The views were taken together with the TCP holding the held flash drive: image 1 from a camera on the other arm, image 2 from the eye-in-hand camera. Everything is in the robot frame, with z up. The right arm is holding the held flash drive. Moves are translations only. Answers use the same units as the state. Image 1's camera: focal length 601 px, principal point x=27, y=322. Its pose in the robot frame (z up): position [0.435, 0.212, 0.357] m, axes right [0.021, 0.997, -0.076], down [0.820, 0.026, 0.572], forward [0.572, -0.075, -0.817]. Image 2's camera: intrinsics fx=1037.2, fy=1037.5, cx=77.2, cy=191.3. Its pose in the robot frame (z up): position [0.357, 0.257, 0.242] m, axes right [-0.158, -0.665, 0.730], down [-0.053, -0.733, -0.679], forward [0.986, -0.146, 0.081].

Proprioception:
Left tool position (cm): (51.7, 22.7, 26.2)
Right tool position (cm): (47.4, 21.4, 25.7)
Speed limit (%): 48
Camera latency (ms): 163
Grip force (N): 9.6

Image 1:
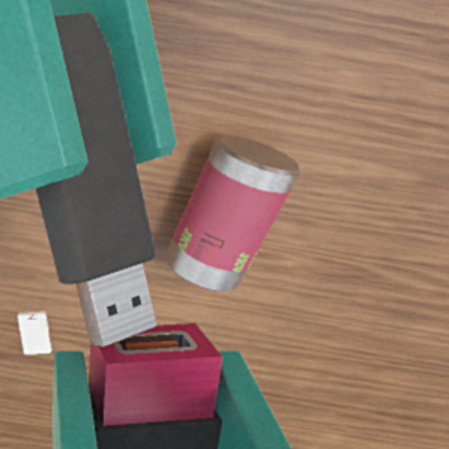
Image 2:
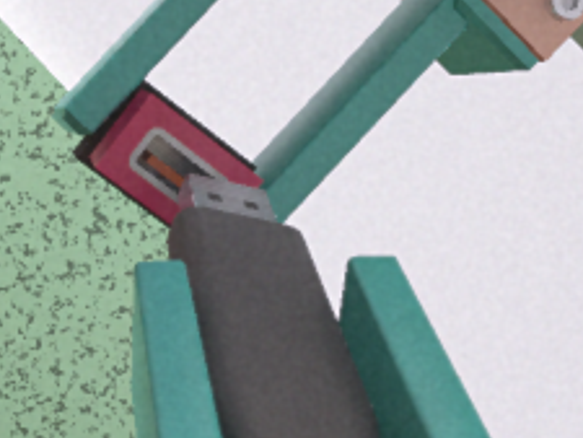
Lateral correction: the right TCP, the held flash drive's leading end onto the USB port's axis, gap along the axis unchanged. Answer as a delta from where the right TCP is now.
(0.0, 0.6, -0.2)
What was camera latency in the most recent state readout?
163 ms
